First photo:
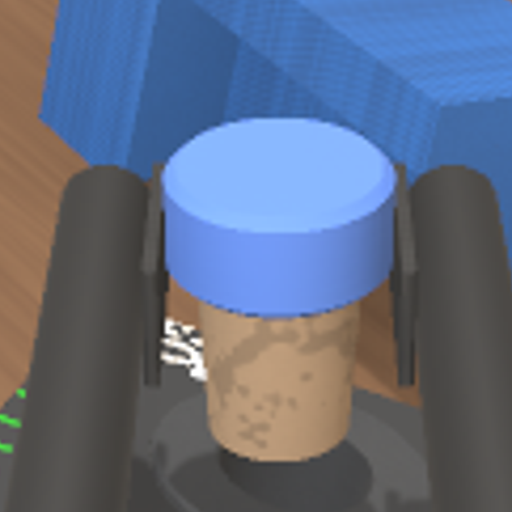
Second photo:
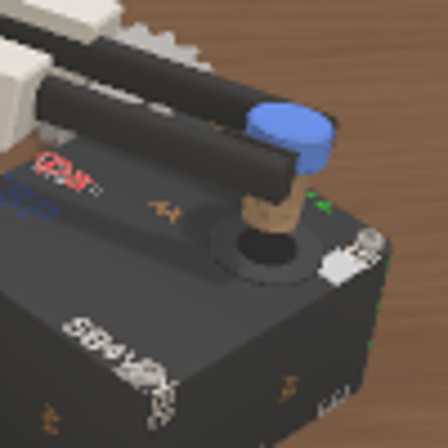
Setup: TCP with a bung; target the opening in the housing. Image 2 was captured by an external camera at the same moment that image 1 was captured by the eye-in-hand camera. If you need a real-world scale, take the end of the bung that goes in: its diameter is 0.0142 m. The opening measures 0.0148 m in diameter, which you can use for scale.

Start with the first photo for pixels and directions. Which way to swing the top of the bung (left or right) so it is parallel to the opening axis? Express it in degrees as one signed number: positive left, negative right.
-11

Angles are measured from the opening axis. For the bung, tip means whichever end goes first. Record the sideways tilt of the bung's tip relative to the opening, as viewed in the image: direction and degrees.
Right, 11°

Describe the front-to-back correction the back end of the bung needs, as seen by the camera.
Leaning away from the camera

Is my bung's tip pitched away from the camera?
Yes.
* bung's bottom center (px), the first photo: (279, 420)
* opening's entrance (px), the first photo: (295, 464)
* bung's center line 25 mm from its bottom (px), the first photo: (279, 177)
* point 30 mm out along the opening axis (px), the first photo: (365, 180)
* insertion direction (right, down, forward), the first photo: [-0.20, 0.89, 0.40]
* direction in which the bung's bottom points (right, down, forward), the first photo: [0.00, 0.90, 0.43]
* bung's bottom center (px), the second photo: (269, 220)
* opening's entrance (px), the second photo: (267, 246)
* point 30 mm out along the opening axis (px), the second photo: (287, 143)
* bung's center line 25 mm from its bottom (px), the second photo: (291, 124)
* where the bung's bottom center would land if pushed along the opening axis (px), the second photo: (265, 238)
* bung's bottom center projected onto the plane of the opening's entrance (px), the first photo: (267, 469)

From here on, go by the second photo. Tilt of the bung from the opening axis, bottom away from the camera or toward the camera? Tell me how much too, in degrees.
toward, 12°

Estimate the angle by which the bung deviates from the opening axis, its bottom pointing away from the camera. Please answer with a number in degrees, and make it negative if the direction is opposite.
-12
